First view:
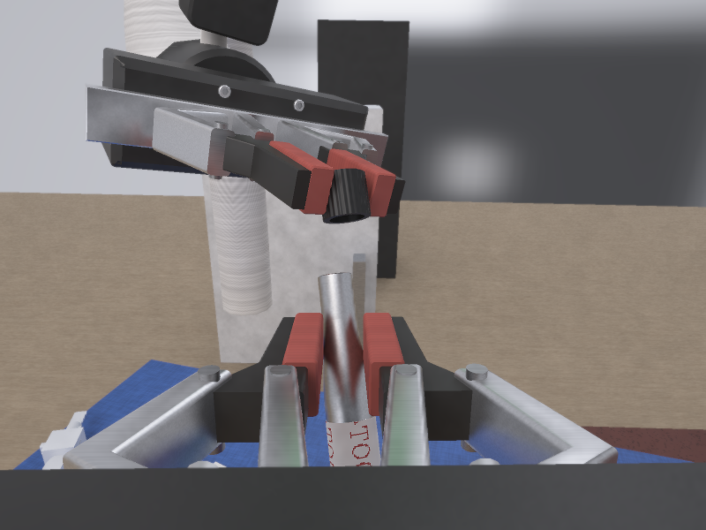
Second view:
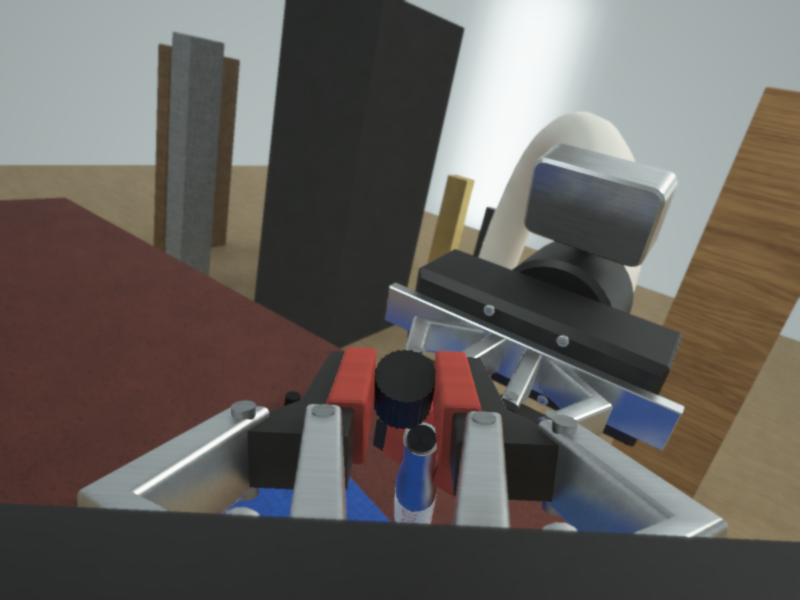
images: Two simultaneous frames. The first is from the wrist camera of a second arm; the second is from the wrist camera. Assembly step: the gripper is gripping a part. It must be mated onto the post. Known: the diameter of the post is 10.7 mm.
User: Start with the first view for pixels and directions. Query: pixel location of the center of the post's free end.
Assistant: [334, 275]
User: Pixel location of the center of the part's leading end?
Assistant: [347, 218]
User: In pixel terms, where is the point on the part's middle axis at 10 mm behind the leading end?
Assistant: [342, 188]
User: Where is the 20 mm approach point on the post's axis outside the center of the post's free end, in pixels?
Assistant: [327, 212]
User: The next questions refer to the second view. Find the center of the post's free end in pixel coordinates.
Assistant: [421, 438]
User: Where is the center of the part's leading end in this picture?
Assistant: [402, 403]
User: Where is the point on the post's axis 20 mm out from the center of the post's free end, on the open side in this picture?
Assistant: [425, 405]
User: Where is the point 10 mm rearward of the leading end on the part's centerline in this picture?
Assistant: [404, 383]
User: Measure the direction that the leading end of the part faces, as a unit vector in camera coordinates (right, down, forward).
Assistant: [-0.06, 0.65, 0.75]
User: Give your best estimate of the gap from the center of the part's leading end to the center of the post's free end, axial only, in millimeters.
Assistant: 17.8
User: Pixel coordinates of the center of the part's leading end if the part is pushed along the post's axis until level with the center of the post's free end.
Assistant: [401, 432]
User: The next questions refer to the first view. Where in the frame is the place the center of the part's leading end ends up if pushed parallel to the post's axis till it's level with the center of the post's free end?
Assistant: [353, 273]
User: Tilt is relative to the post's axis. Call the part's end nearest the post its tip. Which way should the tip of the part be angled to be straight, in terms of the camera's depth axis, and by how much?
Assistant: Toward the camera, 2°
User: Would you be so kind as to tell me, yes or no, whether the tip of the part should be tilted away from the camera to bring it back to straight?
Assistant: No
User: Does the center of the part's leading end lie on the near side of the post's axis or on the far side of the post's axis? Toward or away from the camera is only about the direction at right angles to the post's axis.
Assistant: Far side
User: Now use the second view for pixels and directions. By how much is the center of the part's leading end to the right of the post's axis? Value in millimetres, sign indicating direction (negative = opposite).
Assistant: -6.2
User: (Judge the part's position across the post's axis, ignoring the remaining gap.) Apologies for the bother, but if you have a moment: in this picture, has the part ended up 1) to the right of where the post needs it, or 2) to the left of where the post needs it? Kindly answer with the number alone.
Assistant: 2
